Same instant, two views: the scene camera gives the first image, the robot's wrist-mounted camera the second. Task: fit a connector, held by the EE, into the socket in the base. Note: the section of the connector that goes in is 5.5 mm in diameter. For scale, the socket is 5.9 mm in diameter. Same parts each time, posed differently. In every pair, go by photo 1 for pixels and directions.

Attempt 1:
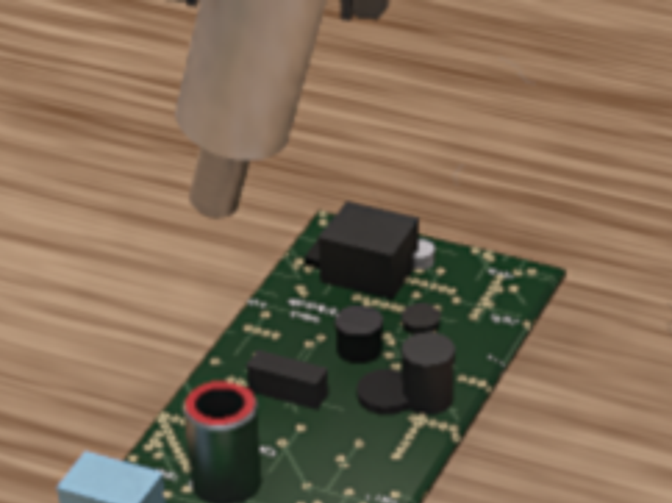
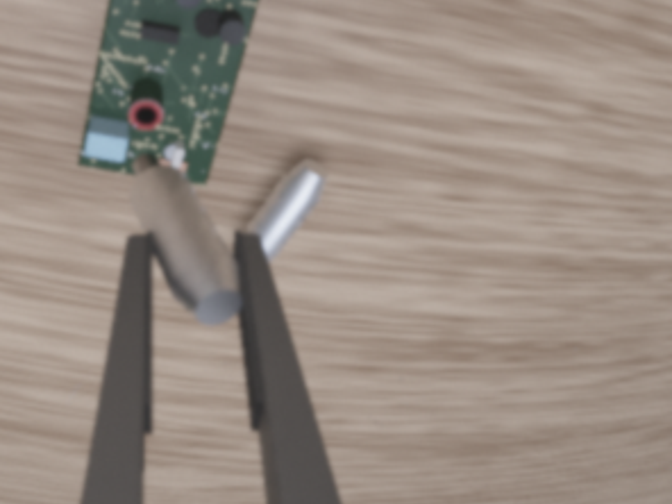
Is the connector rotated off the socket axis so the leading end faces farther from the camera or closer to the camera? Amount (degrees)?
Farther, 4 degrees
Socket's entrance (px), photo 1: [220, 403]

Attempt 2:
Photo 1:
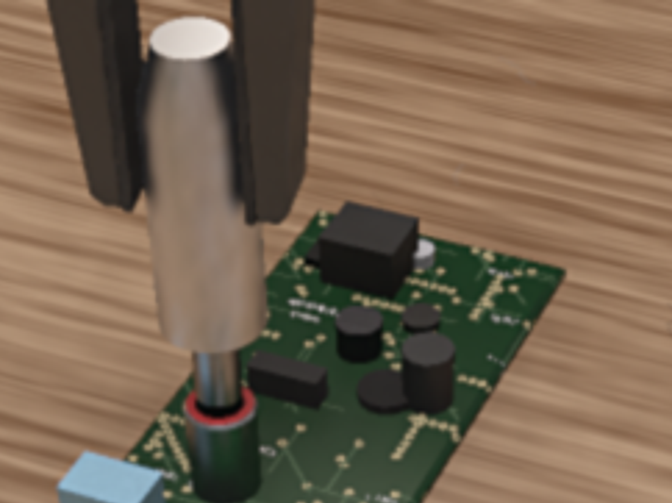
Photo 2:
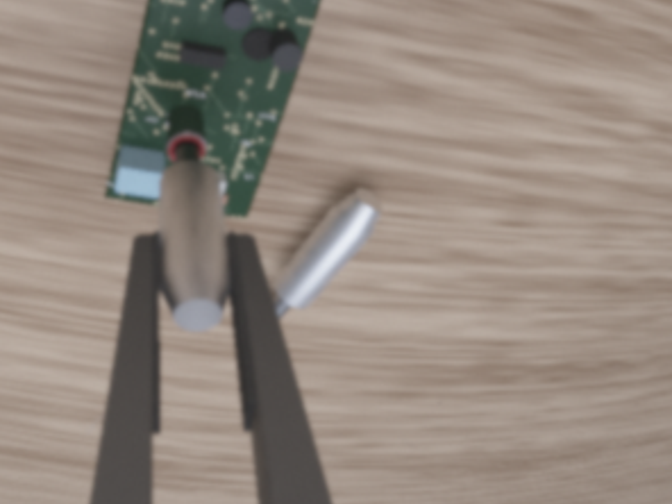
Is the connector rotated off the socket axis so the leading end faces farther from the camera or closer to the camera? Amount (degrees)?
0 degrees
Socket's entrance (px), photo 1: [220, 403]

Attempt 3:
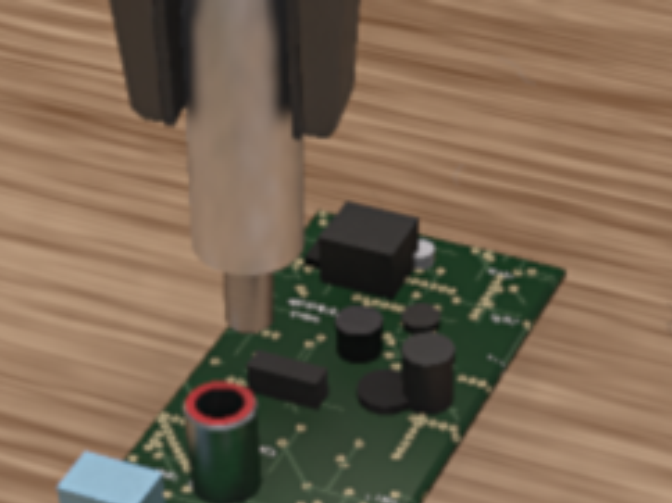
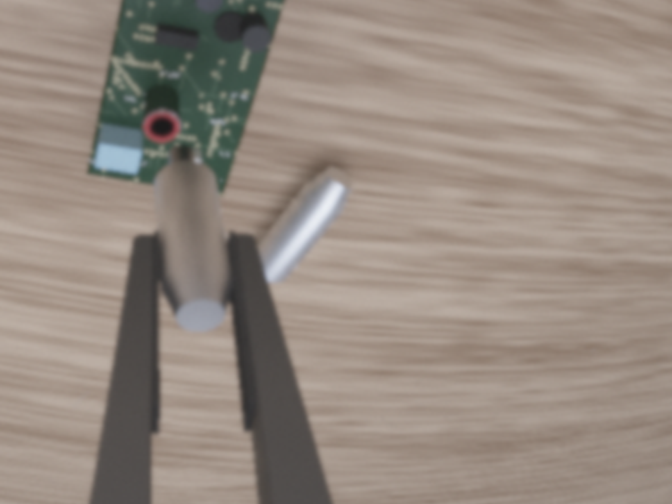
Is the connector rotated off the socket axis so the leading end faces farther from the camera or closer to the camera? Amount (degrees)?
Farther, 1 degree
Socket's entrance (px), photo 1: [220, 403]
